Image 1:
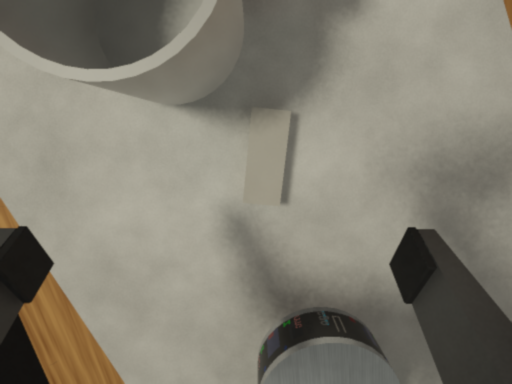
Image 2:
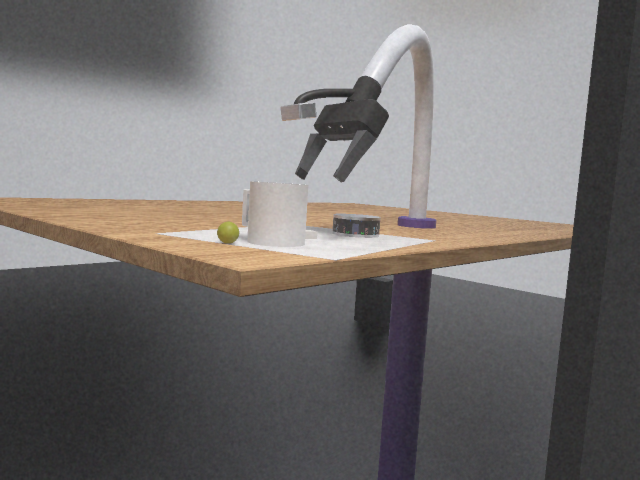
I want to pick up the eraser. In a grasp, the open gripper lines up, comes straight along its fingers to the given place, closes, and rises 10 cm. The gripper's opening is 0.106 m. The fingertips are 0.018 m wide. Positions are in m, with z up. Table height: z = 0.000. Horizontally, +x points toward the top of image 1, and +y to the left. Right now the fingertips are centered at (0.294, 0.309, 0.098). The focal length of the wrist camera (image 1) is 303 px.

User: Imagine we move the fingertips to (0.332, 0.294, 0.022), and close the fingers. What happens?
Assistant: The fingers miss it, and close on air.

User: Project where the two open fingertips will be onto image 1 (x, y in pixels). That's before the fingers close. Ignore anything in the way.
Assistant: (160, 121) and (364, 122)
